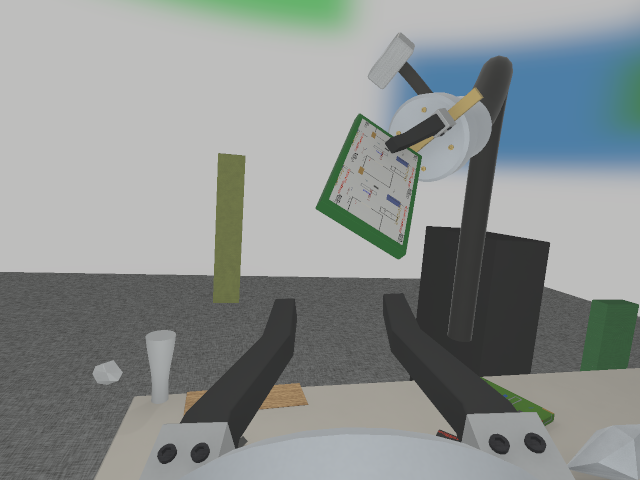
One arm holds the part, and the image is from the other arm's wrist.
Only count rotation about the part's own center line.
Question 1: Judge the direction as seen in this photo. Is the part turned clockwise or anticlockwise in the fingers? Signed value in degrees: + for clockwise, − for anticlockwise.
-6
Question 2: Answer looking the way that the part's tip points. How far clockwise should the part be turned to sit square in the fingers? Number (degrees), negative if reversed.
-6
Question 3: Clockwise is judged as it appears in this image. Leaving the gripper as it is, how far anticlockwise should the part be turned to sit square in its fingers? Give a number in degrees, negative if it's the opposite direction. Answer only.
-6
